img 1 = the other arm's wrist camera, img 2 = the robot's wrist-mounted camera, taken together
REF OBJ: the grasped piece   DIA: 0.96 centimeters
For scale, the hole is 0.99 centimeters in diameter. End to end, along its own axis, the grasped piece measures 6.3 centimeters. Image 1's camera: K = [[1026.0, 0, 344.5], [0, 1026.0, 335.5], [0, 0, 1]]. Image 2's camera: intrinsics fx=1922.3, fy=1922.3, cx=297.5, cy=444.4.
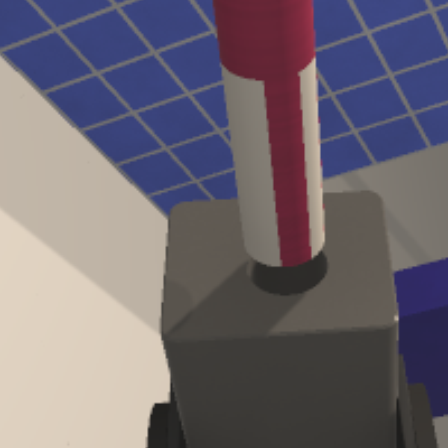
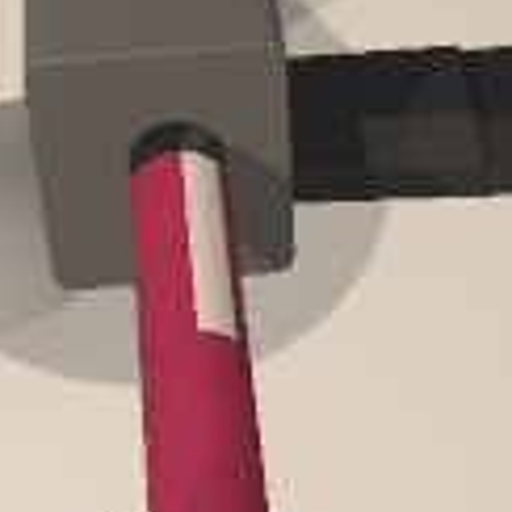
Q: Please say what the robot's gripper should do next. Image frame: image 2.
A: It's lined up and straight, so push it straight in.
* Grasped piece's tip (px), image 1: (284, 238)
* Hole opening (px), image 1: (287, 266)
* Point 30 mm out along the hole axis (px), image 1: (267, 51)
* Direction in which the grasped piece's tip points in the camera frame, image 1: [0.02, 0.67, 0.74]
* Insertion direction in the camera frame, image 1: [0.03, 0.67, 0.74]
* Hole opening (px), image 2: (177, 163)
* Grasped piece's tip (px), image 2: (180, 192)
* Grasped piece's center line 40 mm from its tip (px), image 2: (207, 495)
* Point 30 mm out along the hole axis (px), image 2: (197, 372)
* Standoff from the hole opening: 4.6 mm
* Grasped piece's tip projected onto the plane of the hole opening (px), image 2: (177, 163)
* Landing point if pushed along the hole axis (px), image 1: (286, 266)
